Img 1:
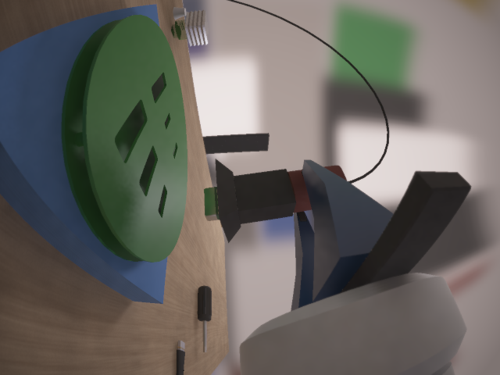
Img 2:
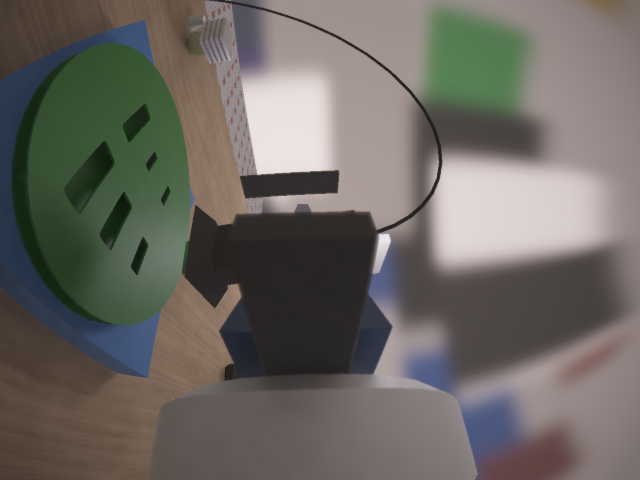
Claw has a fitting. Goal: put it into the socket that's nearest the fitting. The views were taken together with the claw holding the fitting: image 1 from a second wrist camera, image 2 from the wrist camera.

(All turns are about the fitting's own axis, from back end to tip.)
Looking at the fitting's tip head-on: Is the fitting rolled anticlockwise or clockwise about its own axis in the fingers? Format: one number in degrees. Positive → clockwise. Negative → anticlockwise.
17

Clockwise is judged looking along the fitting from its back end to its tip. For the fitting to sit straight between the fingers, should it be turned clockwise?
Yes

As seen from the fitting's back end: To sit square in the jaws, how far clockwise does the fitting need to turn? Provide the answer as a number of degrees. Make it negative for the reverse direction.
17

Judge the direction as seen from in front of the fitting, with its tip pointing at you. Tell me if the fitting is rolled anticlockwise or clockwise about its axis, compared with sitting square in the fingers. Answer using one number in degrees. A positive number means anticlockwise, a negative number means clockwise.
-17
